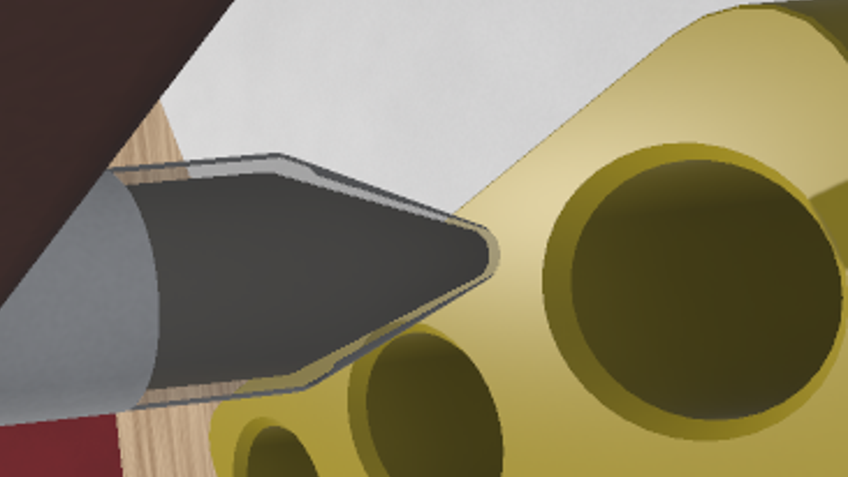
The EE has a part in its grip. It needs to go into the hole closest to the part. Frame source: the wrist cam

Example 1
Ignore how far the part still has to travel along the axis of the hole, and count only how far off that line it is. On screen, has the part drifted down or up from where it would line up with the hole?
Up
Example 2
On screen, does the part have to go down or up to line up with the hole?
Down
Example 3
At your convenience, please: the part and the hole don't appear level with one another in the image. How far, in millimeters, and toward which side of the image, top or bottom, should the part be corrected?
Toward the bottom, 6.7 mm
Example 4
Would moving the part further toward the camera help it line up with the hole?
Yes
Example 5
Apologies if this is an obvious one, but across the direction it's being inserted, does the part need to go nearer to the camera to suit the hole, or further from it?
nearer
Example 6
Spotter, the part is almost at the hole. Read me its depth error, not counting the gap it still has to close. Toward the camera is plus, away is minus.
-3.6 mm
